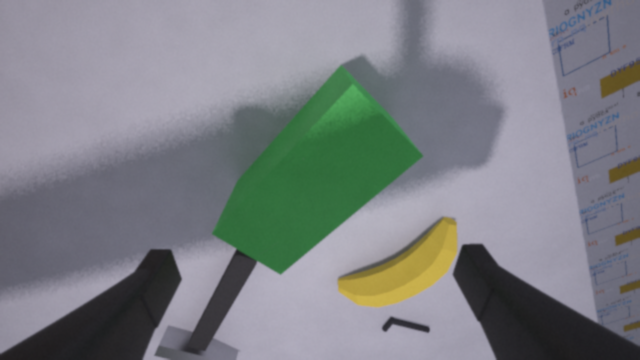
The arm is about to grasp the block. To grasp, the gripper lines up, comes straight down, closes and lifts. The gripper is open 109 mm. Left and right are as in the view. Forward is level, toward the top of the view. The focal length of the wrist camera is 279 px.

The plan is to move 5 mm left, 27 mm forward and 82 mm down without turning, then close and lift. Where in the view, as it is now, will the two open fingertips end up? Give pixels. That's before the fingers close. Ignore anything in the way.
(217, 127) and (399, 125)

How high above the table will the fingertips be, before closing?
28 mm

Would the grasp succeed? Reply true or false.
false

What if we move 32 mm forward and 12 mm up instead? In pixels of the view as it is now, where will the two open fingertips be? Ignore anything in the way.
(132, 216) and (499, 210)

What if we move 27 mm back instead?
(193, 308) and (441, 303)

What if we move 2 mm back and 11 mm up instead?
(166, 292) and (468, 287)

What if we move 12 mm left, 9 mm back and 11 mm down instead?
(165, 259) and (412, 255)

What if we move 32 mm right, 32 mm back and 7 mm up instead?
(264, 330) and (518, 325)

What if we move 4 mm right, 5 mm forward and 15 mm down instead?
(199, 229) and (452, 225)

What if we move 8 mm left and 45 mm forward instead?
(112, 159) and (464, 154)
